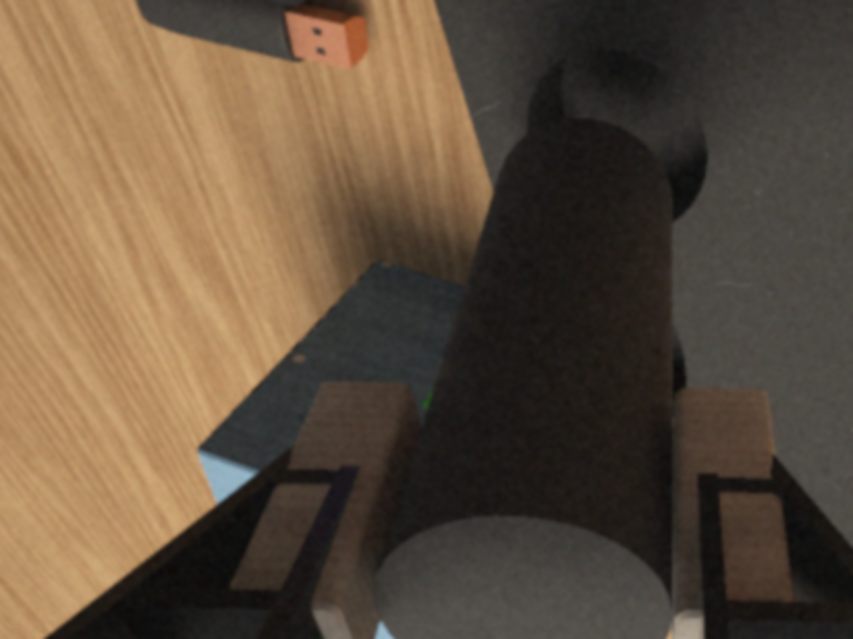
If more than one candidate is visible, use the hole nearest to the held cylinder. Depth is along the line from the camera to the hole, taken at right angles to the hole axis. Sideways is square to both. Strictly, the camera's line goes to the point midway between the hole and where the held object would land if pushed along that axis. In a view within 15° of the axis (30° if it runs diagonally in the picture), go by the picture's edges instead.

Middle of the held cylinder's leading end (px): (584, 204)
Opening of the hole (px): (615, 147)
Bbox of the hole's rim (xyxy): [527, 49, 707, 232]
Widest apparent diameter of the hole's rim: 197 px
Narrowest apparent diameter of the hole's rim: 165 px
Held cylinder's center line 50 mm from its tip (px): (553, 415)
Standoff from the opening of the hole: 13.8 mm
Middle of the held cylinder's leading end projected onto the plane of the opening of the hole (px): (613, 163)
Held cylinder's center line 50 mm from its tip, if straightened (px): (435, 411)
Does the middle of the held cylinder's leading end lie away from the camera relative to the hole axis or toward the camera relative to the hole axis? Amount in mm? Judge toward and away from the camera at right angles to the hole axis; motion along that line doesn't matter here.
Away, 2.6 mm
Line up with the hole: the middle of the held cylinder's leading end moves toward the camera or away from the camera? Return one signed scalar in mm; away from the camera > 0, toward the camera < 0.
-2.6
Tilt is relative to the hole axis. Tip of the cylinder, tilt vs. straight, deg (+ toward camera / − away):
-11.3°
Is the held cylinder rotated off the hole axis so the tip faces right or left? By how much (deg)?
Left, 12.8 degrees
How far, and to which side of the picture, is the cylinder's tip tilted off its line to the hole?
12.8° to the left
